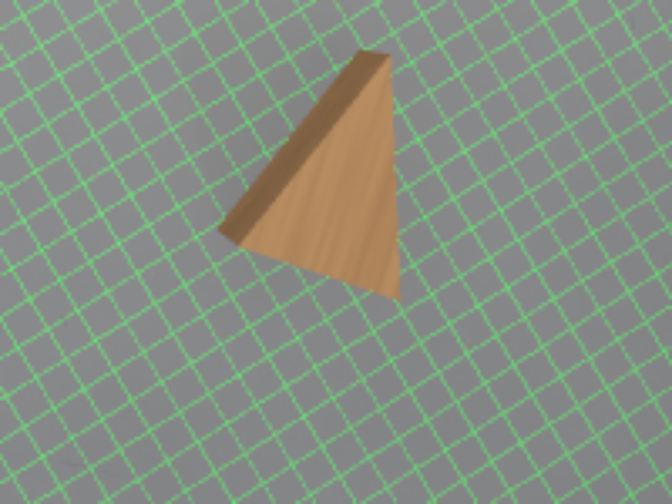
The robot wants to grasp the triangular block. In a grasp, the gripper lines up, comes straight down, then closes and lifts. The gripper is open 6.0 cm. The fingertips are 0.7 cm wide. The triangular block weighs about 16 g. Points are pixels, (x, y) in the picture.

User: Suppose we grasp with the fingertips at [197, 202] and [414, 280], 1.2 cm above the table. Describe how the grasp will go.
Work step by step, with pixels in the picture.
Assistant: Way in: clear.
The fingers overlap it by 0.9 cm from their tips.
Width at the pads: 4.1 cm
Once gripped, the pads press on it about 20° from head-on.
Weight: about 16 g
Center of mass: [328, 193], 1.4 cm horizontally from the middle of where it's gripped
The pads can hold that.
Answer: It's held firmly, and lifts cleanly.
